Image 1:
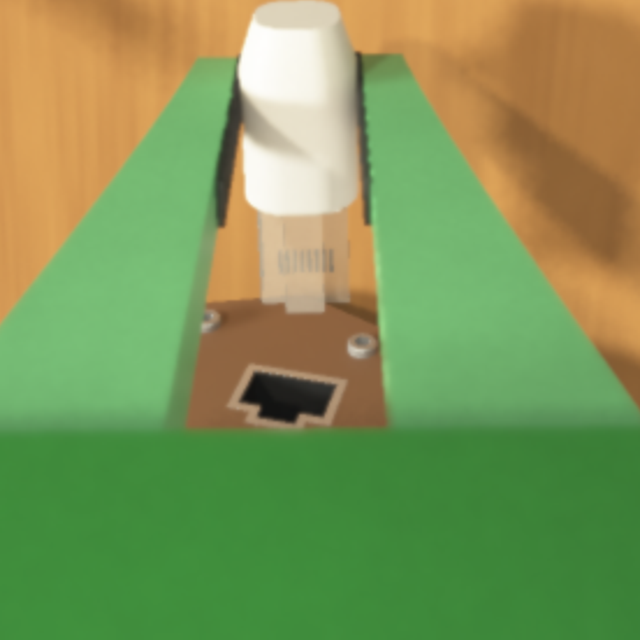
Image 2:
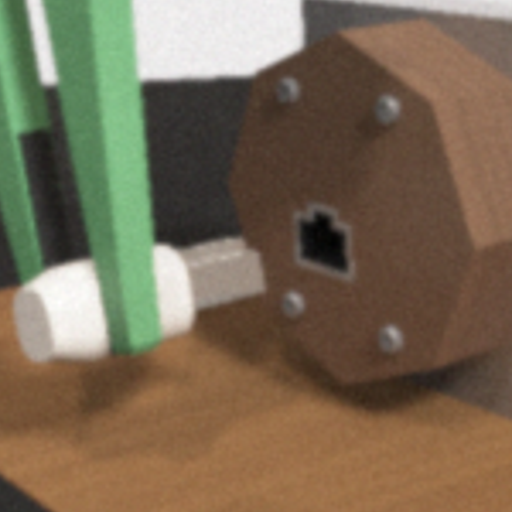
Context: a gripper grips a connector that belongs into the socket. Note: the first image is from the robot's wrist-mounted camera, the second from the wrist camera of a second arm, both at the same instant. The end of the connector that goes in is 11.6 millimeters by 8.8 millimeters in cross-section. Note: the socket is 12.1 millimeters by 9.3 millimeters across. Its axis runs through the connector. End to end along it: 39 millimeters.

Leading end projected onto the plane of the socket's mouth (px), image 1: [309, 388]
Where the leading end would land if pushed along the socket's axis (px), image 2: [313, 253]
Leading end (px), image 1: [305, 289]
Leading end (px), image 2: [241, 271]
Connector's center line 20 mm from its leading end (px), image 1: [301, 153]
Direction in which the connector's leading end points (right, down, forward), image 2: [0.79, -0.13, 0.60]
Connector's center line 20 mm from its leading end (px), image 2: [139, 297]
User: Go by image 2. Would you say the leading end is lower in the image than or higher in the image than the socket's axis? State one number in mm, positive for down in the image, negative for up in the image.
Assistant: +0.8
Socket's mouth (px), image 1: [288, 393]
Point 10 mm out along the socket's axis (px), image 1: [285, 330]
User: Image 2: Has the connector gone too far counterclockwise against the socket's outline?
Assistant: Yes
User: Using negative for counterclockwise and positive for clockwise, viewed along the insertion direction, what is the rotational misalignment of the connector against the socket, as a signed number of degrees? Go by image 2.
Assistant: -15°
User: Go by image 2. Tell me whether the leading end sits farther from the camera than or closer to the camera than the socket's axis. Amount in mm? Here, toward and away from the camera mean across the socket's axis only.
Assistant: 3.0 mm farther
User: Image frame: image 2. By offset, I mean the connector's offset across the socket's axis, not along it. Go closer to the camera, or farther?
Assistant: Closer.
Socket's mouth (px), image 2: [322, 245]
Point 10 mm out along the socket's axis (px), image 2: [276, 257]
